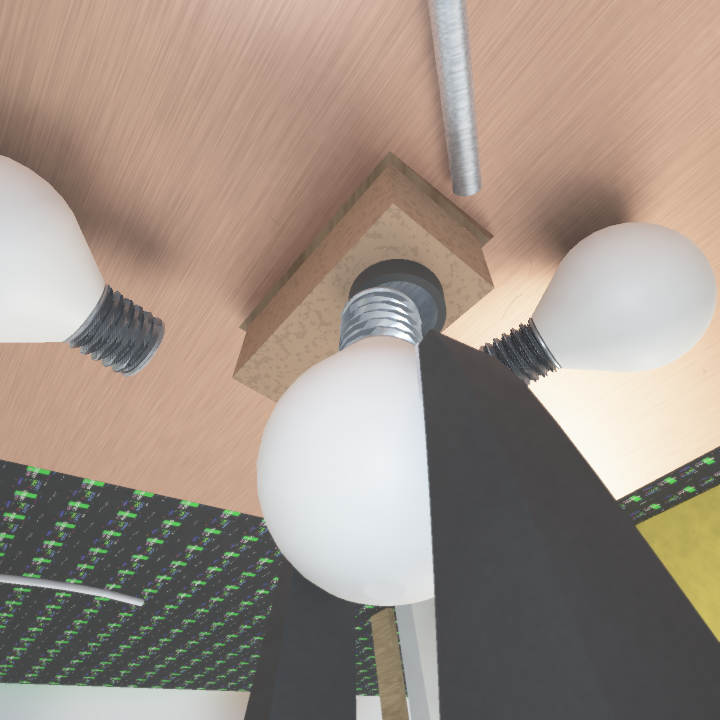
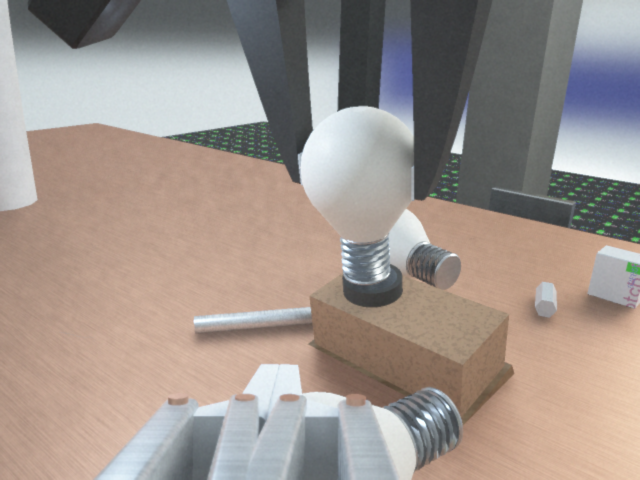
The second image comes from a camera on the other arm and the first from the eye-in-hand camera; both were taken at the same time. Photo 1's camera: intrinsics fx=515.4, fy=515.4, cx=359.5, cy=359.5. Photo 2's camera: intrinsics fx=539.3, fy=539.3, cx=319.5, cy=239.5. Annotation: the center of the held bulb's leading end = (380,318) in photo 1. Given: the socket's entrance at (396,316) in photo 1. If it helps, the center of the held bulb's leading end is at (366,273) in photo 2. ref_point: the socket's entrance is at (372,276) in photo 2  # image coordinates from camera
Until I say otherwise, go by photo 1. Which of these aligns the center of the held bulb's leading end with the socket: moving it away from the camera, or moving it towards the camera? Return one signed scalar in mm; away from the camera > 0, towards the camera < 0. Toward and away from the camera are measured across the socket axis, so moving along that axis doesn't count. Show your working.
Photo 1: leading end at (380,318), socket at (396,316)
Photo 2: leading end at (366,273), socket at (372,276)
Let g be the gap along the axis, d the offset away from photo 1's camera, and s the offset to the right in photo 1
s ≈ -5.4 mm
In photo 1 it looks 0.5 mm out along the axis: 0.58 g + 0.81 d + 0.02 s = 0.5
In photo 2 it looks 1.9 mm out along the axis: 0.84 g + 0.05 d + 0.54 s = 1.9
Solving: g = 5.9 mm, d = -3.5 mm
Answer: +3.5
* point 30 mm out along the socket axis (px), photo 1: (400,376)
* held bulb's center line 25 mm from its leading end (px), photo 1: (381,370)
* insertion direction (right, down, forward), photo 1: [0.02, -0.65, 0.76]
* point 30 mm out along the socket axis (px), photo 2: (369,228)
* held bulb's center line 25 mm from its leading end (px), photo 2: (364,232)
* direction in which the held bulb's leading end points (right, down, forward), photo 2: [0.09, 0.88, 0.47]
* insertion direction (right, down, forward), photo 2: [0.09, 0.88, 0.47]
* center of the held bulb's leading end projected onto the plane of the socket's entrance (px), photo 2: (366,282)
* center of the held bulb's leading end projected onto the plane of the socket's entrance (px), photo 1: (380,308)
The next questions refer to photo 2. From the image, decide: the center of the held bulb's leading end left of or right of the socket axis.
left
